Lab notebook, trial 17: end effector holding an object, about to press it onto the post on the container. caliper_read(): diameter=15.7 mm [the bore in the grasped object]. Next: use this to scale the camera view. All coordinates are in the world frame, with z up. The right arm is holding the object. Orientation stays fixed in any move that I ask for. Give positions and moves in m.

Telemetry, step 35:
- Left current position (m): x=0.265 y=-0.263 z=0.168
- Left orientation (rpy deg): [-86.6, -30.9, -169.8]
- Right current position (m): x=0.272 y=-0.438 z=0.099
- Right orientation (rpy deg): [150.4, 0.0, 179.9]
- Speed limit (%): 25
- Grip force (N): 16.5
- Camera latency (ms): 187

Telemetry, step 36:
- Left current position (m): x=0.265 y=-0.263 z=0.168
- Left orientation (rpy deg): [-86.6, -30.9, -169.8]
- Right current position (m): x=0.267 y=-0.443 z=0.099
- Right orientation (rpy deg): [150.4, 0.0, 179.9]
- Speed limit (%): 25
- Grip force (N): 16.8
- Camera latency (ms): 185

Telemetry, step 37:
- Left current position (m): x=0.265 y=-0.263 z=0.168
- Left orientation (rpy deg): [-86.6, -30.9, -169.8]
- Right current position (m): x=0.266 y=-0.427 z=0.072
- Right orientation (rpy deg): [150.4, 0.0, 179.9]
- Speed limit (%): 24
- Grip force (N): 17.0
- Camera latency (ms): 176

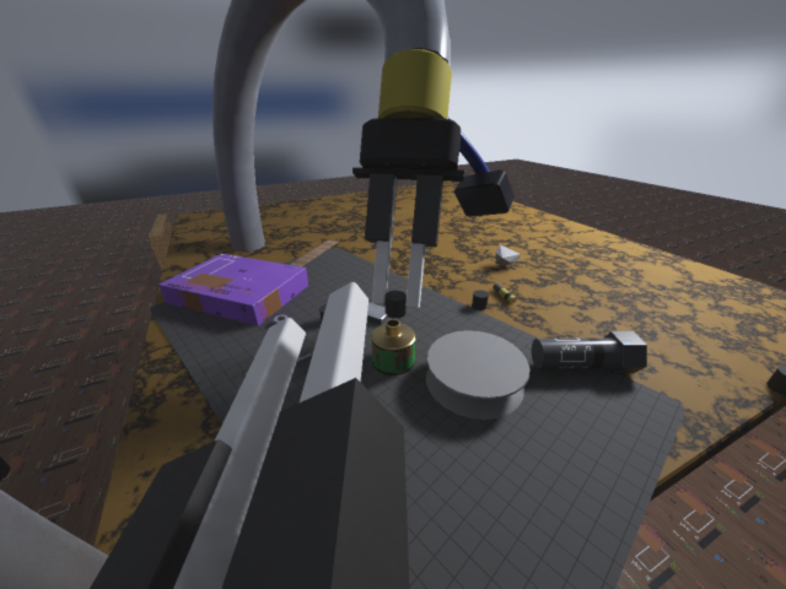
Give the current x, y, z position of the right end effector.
x=0.266 y=-0.427 z=0.072

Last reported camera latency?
176 ms
